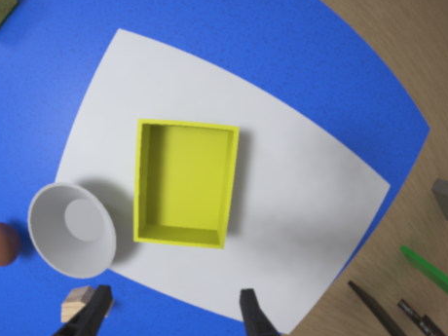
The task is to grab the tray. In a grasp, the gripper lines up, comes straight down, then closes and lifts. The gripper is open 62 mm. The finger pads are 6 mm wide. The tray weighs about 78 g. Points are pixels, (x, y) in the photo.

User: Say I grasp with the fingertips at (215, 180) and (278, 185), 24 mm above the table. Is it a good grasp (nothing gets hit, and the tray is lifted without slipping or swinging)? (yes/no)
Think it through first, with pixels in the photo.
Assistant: Way in: clear.
The fingers overlap it by 16 mm from their tips.
Width at the pads: 3 mm
Once gripped, the pads press on it head-on.
Weight: about 78 g
Center of mass: (184, 181), 41 mm horizontally from the middle of where it's gripped
The pads can hold that.
Answer: yes
